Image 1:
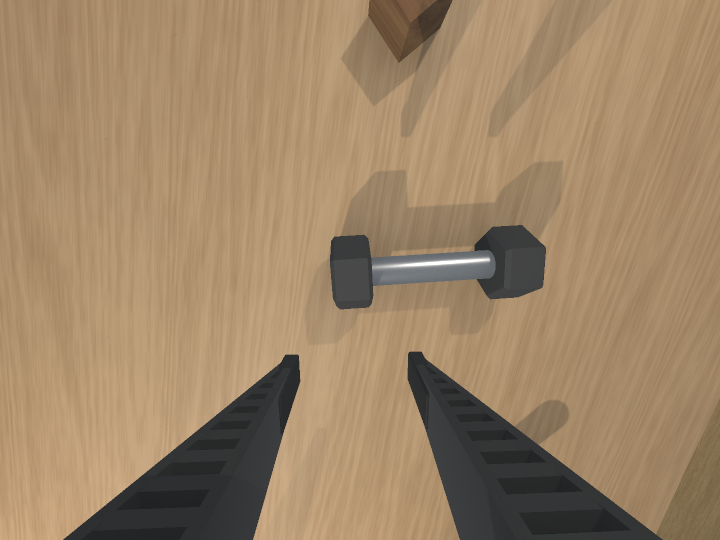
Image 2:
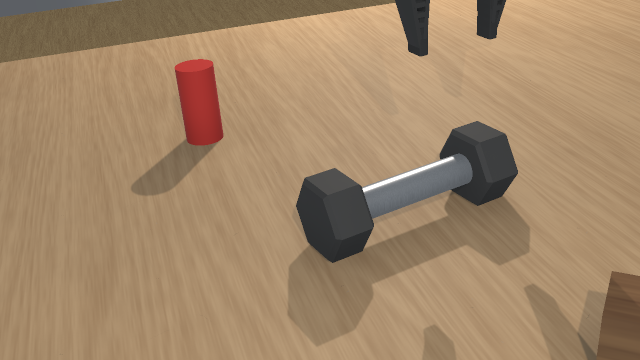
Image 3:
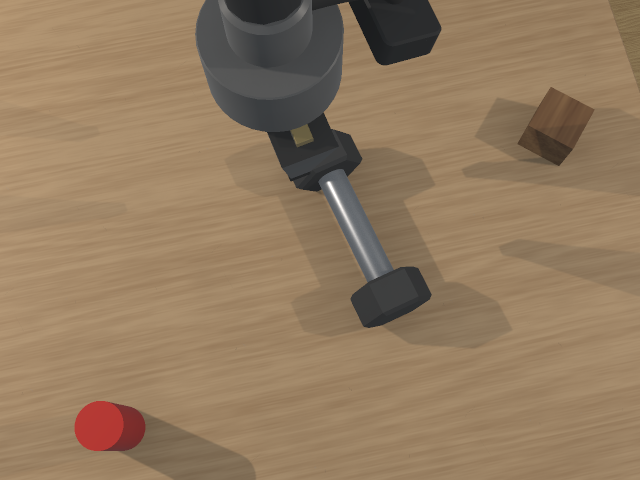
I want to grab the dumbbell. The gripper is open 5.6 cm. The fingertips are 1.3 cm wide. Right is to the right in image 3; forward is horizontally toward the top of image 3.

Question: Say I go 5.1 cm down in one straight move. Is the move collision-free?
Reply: Yes.
